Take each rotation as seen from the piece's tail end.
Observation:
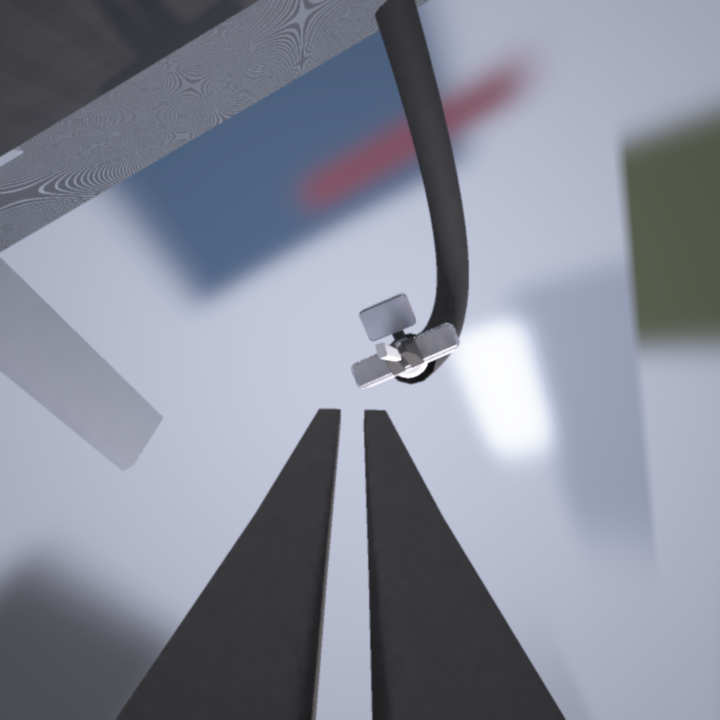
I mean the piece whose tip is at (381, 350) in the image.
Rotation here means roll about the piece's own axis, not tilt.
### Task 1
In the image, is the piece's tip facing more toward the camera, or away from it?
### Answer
Toward
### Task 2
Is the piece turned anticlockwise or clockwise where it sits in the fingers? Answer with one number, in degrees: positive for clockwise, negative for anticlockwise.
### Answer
-8
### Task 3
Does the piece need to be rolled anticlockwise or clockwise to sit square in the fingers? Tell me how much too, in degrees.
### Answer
8 deg clockwise
